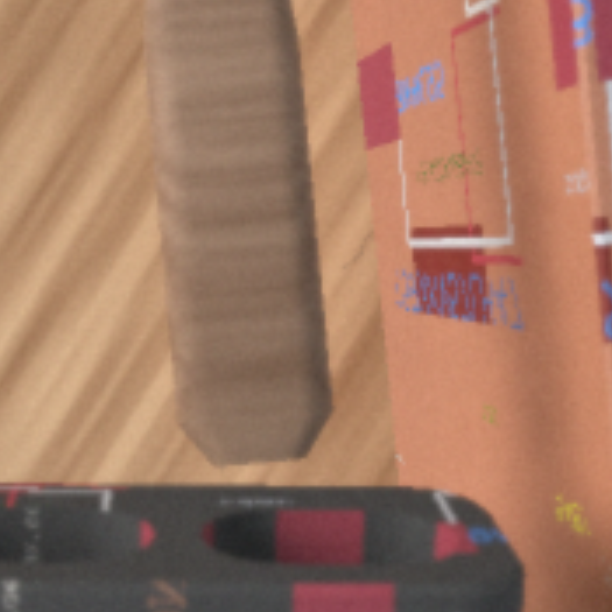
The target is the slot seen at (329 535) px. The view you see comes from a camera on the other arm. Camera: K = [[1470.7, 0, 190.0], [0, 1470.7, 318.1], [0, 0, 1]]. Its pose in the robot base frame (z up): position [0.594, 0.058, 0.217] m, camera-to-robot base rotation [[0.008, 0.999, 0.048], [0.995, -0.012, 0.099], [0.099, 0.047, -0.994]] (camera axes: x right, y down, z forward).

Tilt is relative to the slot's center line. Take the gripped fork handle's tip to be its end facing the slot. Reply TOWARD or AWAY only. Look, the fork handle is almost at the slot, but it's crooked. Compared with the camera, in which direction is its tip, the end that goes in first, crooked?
TOWARD
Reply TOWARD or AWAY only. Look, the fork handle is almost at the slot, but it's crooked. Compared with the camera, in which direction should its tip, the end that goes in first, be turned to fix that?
AWAY
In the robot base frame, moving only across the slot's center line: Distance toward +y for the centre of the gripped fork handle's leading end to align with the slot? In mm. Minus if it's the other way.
+3.7
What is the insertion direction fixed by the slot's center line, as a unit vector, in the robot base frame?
[0.99, -0.01, -0.15]
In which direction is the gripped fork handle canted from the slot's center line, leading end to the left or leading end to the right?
Right
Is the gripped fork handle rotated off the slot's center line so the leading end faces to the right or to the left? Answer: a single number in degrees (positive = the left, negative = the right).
-6.9
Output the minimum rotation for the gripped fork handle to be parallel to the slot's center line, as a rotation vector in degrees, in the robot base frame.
[-1, 13, -5]
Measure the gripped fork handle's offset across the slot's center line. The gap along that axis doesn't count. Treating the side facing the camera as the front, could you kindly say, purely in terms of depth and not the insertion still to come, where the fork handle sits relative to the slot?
Behind it
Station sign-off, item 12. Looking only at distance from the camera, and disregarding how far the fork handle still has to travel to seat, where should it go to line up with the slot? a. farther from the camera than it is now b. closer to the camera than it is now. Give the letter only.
b
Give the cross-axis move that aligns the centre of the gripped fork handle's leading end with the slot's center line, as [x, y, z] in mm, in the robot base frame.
[2.2, 3.7, 14.3]
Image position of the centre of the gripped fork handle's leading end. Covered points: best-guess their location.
[259, 461]
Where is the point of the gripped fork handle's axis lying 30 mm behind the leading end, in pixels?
[229, 131]
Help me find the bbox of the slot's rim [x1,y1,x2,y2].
[201, 509, 458, 564]
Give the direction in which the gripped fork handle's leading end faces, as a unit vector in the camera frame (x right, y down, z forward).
[0.09, 1.00, -0.03]
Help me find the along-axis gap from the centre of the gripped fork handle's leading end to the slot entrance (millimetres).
2.0 mm
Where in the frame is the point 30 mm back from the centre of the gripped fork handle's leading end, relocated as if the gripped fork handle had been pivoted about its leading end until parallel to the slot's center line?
[267, 126]
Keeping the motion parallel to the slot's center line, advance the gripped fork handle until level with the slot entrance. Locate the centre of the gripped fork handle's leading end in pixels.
[259, 482]
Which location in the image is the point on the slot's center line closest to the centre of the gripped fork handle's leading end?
[330, 512]
